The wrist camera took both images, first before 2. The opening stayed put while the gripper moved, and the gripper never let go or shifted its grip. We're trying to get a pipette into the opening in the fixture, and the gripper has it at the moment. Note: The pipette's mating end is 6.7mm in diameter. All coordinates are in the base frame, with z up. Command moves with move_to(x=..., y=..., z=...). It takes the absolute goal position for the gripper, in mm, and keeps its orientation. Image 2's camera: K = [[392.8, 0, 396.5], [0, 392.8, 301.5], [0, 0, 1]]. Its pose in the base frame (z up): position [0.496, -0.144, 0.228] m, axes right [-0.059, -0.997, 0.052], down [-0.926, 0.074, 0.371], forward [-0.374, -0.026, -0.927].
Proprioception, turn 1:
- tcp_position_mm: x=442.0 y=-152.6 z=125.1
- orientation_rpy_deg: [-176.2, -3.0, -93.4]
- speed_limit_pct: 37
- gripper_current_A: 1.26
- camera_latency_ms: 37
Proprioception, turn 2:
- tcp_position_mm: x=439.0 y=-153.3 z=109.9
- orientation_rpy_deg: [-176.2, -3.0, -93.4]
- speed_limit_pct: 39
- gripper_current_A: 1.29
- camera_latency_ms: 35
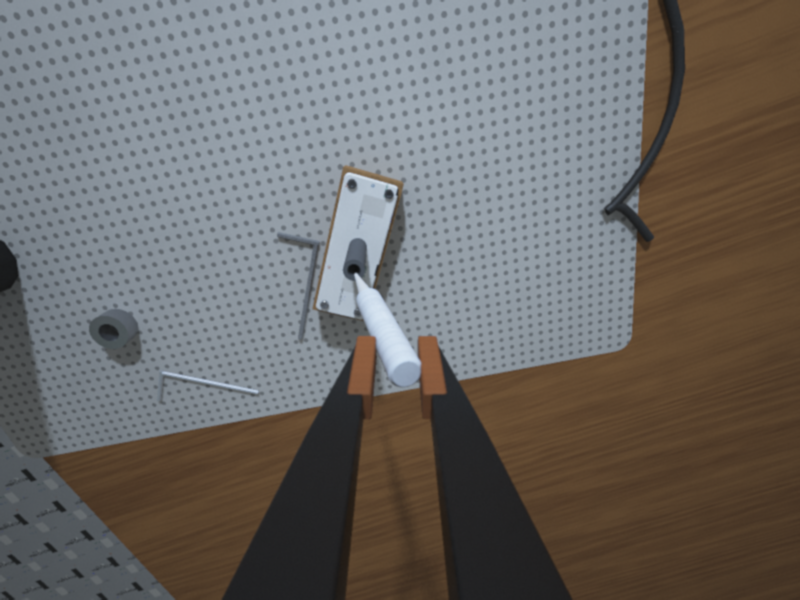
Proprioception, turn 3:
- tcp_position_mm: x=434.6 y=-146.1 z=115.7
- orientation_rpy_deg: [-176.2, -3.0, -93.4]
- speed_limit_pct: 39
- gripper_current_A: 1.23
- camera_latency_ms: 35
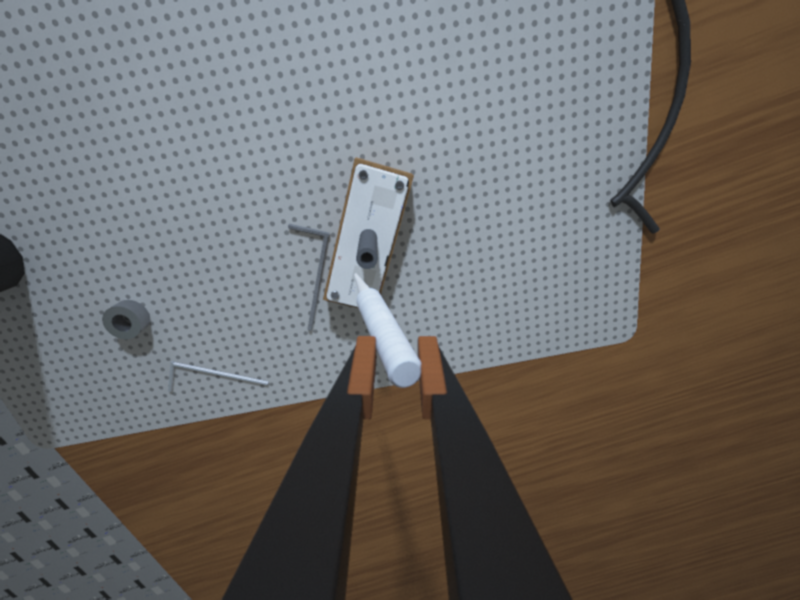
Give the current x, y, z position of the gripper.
x=434.6 y=-146.1 z=115.7
